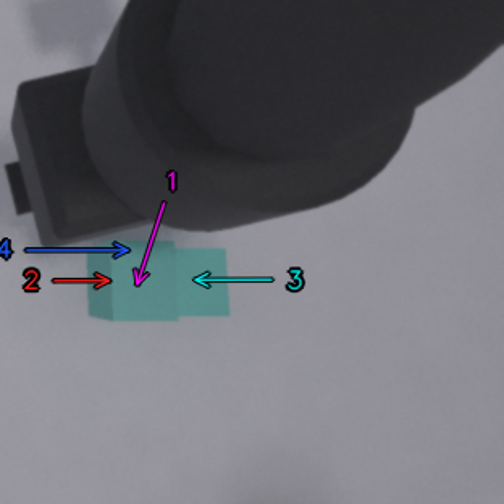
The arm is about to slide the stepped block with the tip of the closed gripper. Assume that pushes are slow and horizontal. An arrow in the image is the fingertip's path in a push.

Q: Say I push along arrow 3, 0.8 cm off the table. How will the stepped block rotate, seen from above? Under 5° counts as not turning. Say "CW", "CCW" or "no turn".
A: no turn
